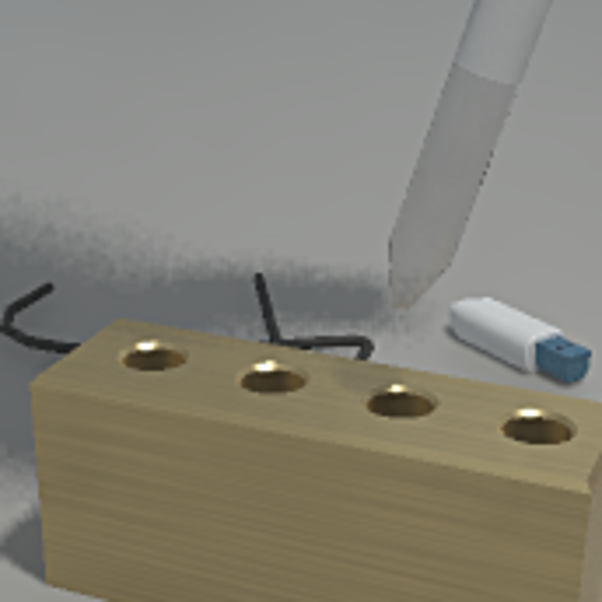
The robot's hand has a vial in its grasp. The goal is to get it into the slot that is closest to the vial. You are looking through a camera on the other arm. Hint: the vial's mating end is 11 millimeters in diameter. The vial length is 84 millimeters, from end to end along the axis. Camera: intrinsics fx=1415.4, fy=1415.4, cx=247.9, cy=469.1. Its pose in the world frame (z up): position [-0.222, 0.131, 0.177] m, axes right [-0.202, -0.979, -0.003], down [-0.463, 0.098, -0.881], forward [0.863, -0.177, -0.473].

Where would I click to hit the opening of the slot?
[399, 401]

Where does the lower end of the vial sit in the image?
[400, 306]

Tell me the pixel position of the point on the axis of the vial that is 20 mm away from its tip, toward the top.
[440, 197]

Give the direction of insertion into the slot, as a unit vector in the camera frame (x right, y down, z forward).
[0.00, 0.88, 0.47]

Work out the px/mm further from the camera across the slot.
2.5

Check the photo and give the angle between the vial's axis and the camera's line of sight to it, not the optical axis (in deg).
68.7

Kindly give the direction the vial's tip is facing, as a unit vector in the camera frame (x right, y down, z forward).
[-0.27, 0.83, 0.49]

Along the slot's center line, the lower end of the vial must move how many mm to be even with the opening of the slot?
17.7 mm

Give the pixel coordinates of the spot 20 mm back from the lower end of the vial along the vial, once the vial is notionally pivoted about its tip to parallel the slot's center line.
[406, 191]

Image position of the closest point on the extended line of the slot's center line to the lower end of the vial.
[404, 306]

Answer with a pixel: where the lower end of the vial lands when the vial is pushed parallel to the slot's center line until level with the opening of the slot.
[395, 401]

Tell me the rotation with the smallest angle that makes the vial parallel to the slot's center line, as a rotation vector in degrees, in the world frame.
[-15, 6, 0]

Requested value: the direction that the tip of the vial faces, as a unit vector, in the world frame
[0.10, 0.26, -0.96]

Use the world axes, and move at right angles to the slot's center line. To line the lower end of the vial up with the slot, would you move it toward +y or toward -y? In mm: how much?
0.8 mm -y

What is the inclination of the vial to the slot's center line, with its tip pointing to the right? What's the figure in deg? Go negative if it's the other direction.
-16.2

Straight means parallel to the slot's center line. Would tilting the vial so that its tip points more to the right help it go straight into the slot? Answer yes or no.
yes
